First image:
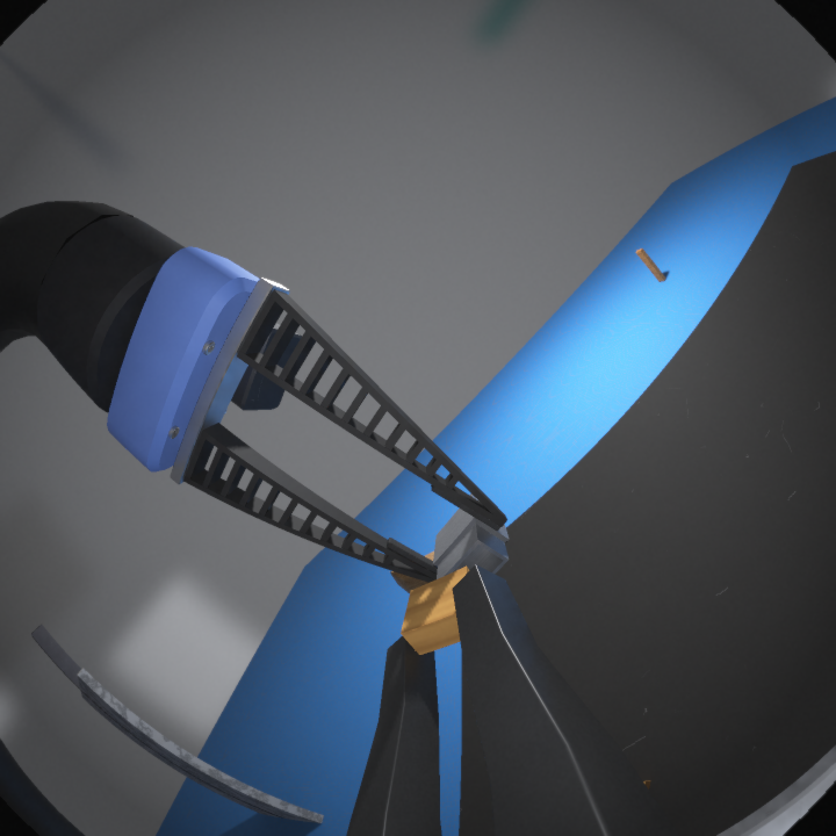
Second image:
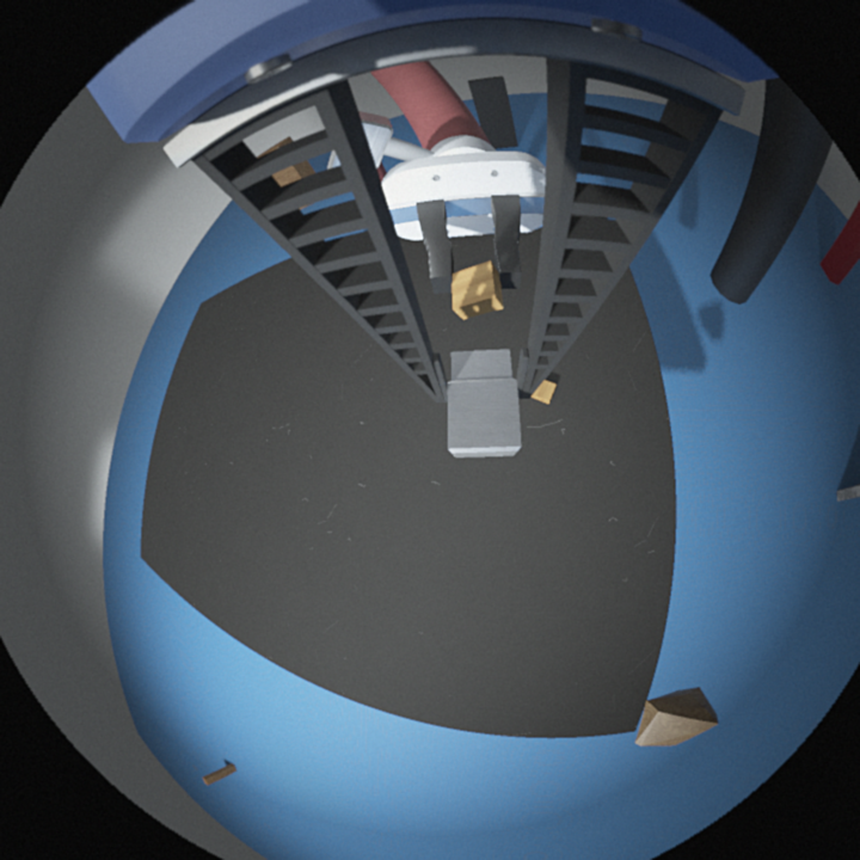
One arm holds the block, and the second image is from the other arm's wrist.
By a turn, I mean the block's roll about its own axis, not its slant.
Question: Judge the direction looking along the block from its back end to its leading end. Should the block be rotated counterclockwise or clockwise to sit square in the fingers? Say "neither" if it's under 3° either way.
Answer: counterclockwise
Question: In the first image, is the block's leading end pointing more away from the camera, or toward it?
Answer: away
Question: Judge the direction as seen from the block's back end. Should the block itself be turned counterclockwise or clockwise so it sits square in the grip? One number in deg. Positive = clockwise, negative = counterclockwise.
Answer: -23
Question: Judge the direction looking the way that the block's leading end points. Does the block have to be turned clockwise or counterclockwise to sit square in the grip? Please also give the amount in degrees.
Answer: counterclockwise, 23°
